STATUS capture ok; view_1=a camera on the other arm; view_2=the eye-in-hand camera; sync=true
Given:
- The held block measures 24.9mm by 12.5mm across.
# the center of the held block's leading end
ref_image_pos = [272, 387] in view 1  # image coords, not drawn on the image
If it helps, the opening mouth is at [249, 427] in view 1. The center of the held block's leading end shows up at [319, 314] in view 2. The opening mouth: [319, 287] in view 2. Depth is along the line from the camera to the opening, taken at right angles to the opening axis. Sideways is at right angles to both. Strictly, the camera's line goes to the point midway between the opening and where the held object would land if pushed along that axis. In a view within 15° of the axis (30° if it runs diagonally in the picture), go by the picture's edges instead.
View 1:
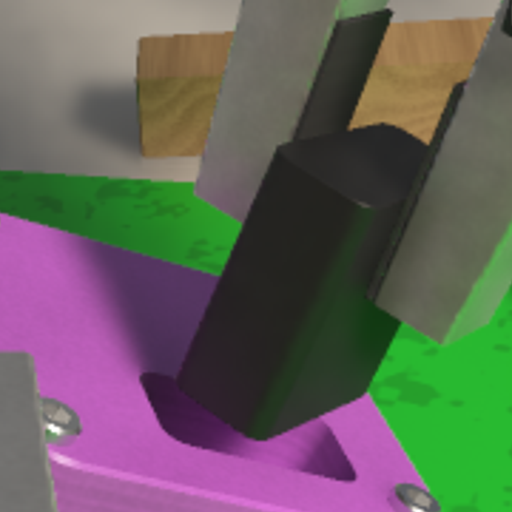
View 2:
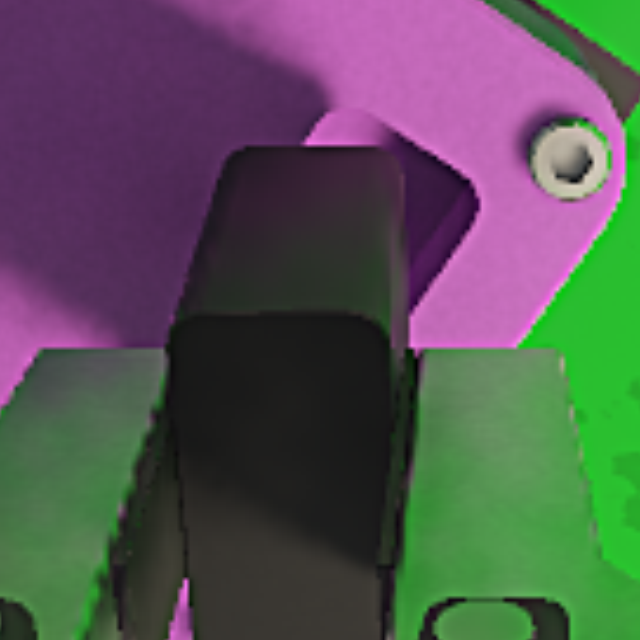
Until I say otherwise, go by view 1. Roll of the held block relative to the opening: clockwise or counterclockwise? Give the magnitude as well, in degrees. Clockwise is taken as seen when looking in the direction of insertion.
35 deg counterclockwise

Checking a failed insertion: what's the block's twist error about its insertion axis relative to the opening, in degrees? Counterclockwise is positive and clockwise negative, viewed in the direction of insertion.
35°
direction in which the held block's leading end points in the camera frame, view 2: [-0.04, -0.48, 0.88]
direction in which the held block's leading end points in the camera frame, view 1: [-0.32, 0.78, 0.53]
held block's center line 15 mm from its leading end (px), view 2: [304, 408]
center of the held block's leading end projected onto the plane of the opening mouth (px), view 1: [248, 427]

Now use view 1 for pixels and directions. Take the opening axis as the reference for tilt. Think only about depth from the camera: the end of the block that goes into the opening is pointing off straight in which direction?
Away from the camera

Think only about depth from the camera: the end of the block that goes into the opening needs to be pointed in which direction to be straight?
Toward the camera
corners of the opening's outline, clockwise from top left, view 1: [133, 367], [322, 415], [364, 486], [166, 440]
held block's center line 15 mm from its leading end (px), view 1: [327, 271]
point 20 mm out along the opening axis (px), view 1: [337, 280]
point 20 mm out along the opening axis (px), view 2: [319, 388]
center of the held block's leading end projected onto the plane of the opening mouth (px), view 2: [319, 288]
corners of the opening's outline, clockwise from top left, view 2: [338, 91], [495, 195], [302, 468], [148, 378]

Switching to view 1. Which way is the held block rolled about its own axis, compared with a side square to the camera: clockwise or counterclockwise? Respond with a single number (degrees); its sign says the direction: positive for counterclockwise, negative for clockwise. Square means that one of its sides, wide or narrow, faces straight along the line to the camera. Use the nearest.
-22
